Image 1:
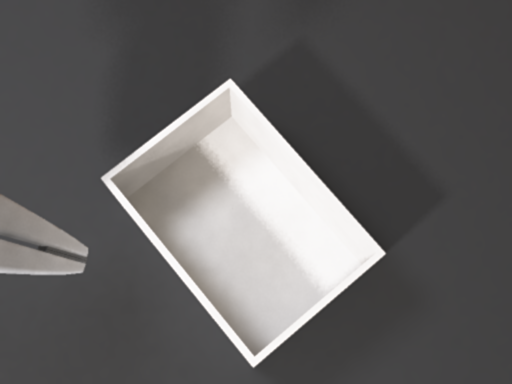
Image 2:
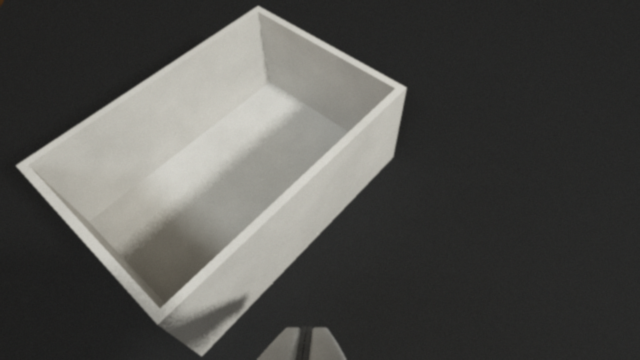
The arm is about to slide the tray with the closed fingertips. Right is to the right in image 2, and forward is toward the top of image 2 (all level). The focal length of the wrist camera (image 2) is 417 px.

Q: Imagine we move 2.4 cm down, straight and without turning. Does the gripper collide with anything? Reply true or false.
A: false

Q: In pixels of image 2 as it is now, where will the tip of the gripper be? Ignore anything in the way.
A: [310, 351]

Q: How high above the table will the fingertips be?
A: 2.5 cm

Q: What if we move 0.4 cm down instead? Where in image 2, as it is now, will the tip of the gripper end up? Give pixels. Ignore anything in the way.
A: [307, 340]

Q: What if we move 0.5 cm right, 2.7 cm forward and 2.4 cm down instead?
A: [321, 287]

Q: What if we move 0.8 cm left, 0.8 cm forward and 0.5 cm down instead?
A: [286, 319]

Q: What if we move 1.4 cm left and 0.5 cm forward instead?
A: [269, 324]
